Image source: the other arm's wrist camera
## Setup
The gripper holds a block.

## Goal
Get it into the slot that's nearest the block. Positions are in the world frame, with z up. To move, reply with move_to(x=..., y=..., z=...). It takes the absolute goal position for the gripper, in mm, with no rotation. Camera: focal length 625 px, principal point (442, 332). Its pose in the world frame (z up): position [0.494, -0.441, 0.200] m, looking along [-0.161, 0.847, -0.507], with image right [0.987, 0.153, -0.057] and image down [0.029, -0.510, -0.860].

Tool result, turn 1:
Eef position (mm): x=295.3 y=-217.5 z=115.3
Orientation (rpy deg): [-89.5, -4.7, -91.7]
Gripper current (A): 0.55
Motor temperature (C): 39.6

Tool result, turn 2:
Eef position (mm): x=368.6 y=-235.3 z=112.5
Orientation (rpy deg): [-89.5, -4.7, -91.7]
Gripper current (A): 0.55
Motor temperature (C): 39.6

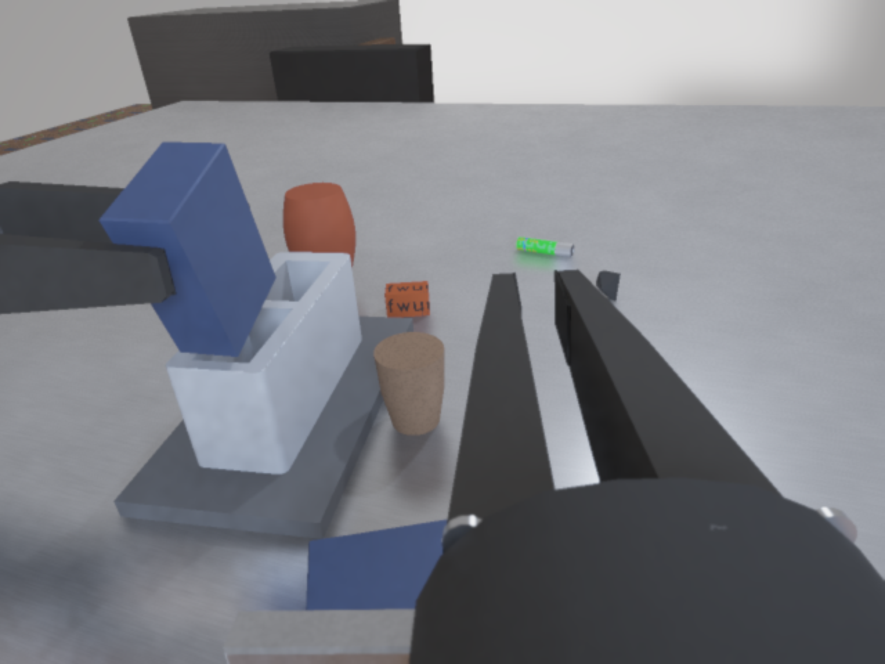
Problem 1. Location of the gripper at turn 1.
x=295.3 y=-217.5 z=115.3
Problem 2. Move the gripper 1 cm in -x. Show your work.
Now at x=368.6 y=-235.3 z=112.5
Move by x=-10.0 y=0.0 z=0.0
x: 368.6 - 10.0 = 358.6
y: -235.3 + 0.0 = -235.3
z: 112.5 + 0.0 = 112.5
Answer: move_to(x=358.6, y=-235.3, z=112.5)
